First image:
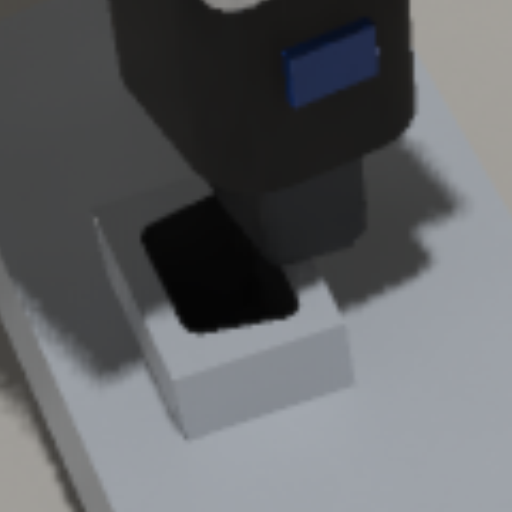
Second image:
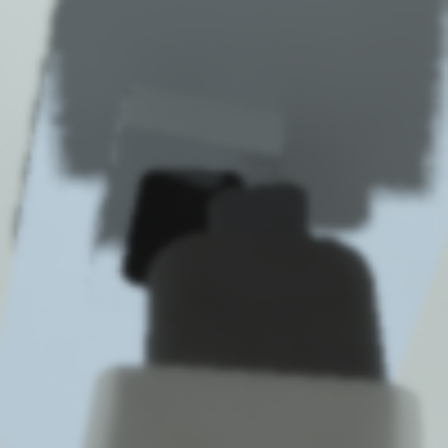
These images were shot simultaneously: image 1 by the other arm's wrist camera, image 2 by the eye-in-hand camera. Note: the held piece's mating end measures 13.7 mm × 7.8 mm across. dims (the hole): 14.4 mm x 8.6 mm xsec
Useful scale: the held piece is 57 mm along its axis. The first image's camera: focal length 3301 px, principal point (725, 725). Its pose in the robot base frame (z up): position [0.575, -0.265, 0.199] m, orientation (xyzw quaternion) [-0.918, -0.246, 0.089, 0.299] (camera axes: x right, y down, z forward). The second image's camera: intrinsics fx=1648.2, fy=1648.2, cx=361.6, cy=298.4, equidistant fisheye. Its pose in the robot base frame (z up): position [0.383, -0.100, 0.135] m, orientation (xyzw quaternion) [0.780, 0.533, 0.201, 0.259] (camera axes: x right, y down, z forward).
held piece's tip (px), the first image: (281, 213)
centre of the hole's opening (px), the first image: (216, 265)
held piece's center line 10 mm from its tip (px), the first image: (270, 112)
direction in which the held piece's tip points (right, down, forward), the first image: [-0.03, 0.60, 0.80]
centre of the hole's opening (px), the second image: (179, 234)
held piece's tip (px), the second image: (254, 237)
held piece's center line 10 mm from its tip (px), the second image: (257, 315)
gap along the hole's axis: 1 mm
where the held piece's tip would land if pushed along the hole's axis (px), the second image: (254, 229)
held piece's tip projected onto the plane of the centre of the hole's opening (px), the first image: (283, 223)
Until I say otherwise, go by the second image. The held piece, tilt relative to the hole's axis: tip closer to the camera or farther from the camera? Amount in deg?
1° closer
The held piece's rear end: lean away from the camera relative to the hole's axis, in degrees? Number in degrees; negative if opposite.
1
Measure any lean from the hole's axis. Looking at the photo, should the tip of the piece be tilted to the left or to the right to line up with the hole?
To the right.
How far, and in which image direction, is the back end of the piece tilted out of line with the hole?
2° to the right
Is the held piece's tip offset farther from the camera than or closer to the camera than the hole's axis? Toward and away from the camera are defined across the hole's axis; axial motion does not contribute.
closer
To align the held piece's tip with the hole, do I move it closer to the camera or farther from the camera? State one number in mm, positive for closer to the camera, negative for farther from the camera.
-1
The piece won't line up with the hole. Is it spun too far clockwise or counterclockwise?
It's spun 10° too far counterclockwise.
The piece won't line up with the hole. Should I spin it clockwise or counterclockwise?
Spin it 10° clockwise.
